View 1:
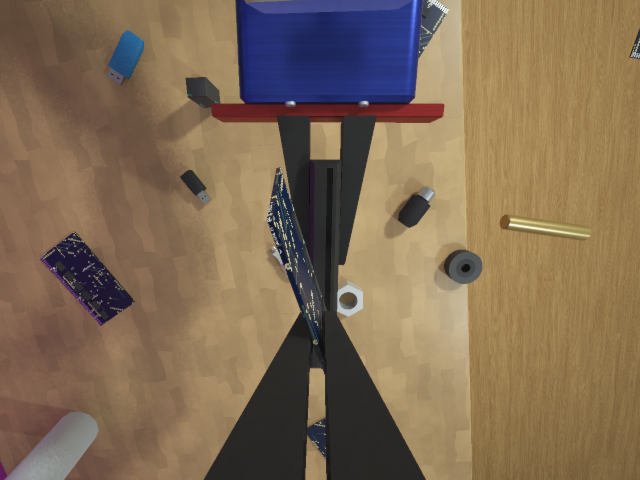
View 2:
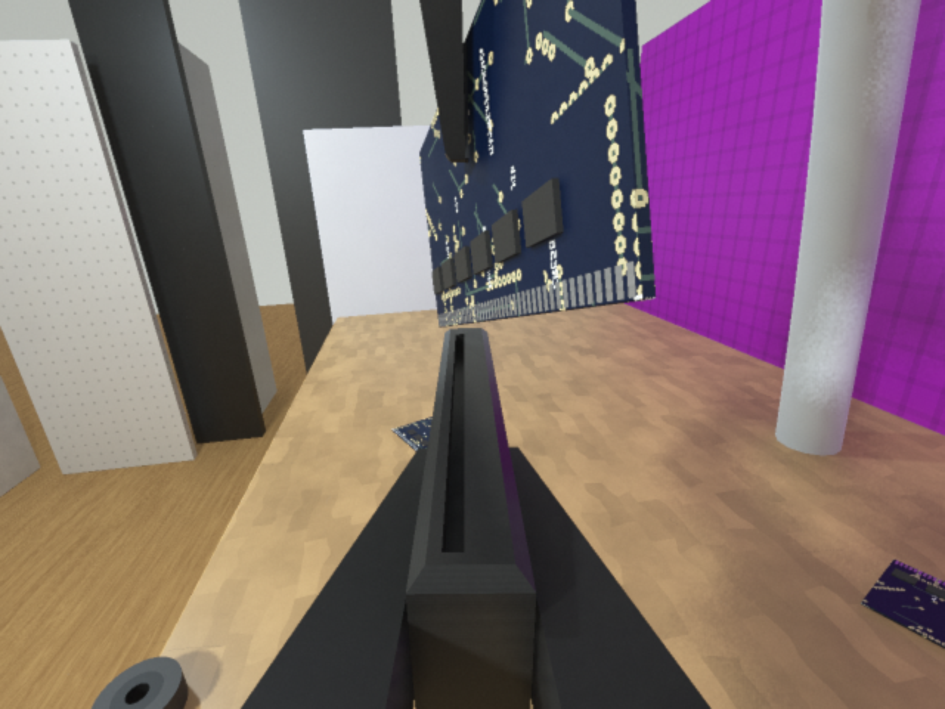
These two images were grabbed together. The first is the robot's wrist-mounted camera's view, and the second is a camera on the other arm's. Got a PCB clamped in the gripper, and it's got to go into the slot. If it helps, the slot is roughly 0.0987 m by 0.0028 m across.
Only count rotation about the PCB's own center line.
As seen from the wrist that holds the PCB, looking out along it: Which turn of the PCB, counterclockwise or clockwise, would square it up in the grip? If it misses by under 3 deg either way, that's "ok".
clockwise
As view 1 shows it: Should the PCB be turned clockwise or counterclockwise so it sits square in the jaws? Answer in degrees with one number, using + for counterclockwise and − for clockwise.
-15
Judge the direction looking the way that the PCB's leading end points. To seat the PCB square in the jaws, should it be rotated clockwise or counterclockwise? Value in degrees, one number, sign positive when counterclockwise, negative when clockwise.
-15
